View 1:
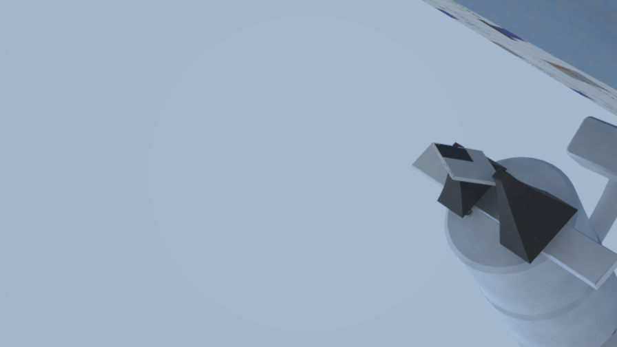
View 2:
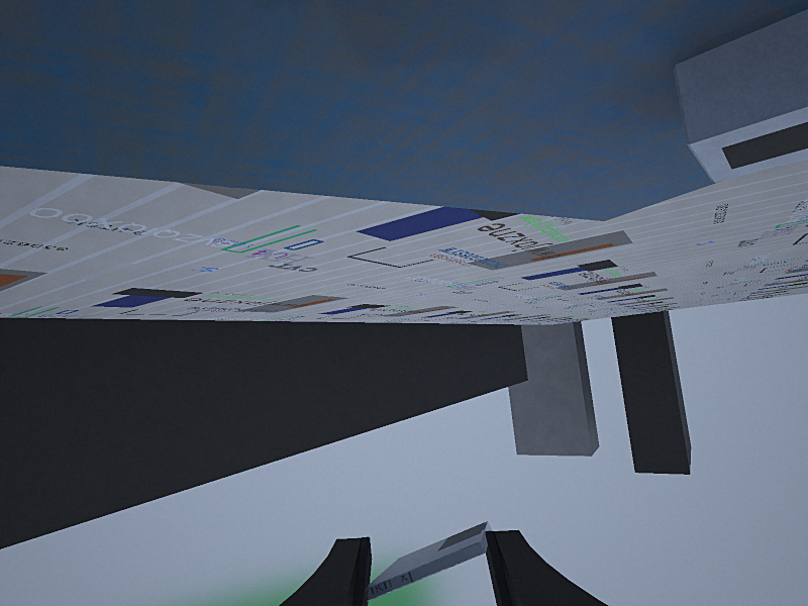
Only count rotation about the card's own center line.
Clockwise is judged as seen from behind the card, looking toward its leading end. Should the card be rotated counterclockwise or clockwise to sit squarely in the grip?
Clockwise
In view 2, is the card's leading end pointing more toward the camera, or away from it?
Away
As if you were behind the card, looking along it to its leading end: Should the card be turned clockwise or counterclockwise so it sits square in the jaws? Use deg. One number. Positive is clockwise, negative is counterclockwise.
+19
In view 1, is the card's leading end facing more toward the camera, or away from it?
Toward
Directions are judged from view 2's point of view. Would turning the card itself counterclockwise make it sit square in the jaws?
No
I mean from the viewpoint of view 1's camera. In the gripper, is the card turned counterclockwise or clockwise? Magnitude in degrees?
19° clockwise
